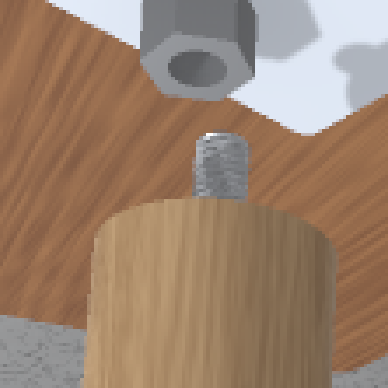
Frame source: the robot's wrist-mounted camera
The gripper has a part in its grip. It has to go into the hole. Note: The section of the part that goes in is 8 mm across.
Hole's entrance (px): (197, 69)
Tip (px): (223, 145)
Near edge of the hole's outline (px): (197, 50)
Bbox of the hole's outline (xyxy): [167, 50, 227, 87]
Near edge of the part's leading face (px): (224, 130)
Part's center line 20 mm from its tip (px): (215, 275)
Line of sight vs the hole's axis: 55 degrees
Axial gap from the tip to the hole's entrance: 10.4 mm
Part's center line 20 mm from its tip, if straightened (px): (218, 275)
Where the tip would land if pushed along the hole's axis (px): (225, 80)
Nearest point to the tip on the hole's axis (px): (194, 135)

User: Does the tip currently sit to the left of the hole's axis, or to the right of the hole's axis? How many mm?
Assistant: 4.1 mm right

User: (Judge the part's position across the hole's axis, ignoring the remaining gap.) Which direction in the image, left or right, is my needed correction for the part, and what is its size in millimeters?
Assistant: Left, 4.1 mm

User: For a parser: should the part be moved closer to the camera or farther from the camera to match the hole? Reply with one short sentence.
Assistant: It should be moved closer to the camera.

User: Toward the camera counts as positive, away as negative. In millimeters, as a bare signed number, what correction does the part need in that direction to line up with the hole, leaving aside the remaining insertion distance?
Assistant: 2.3
